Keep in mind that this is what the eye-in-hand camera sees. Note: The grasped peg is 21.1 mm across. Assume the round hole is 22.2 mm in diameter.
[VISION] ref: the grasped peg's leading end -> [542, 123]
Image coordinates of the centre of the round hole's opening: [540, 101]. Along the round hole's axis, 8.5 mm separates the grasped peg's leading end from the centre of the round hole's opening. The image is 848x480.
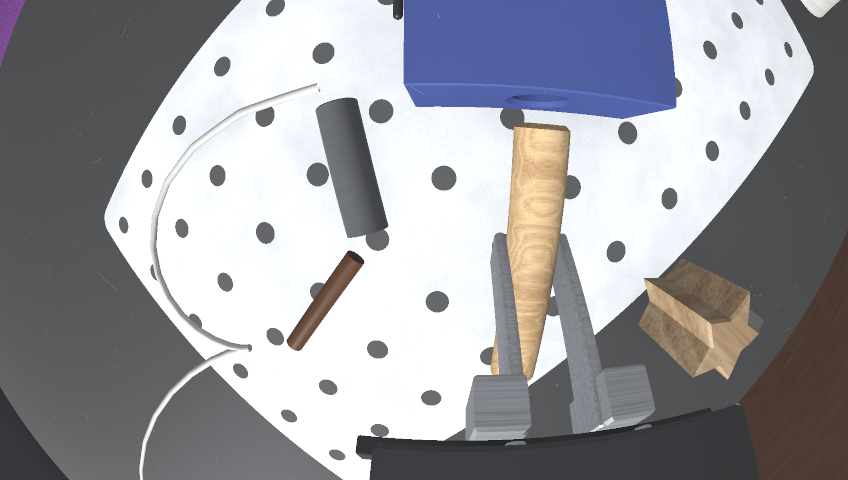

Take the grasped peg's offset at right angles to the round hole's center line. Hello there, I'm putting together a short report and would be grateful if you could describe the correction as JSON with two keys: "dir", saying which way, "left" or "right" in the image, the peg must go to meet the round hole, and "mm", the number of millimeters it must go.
{"dir": "left", "mm": 0.8}

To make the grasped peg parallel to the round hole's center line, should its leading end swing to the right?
No

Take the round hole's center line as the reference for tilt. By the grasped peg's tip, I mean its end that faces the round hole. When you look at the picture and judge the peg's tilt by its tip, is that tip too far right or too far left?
The tip is too far right.

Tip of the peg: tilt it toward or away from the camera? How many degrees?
Away, 6.7°

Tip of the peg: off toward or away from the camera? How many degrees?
Toward, 6.7°

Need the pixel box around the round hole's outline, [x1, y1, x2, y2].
[510, 95, 569, 106]

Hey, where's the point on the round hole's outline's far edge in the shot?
[540, 106]

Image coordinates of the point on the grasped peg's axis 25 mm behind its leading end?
[537, 190]

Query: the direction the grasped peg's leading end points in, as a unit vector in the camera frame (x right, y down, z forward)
[0.01, -0.94, -0.34]

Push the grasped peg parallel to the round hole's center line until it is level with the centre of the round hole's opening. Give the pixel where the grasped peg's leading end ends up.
[542, 101]

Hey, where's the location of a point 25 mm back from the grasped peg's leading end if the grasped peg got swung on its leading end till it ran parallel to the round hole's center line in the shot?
[541, 191]
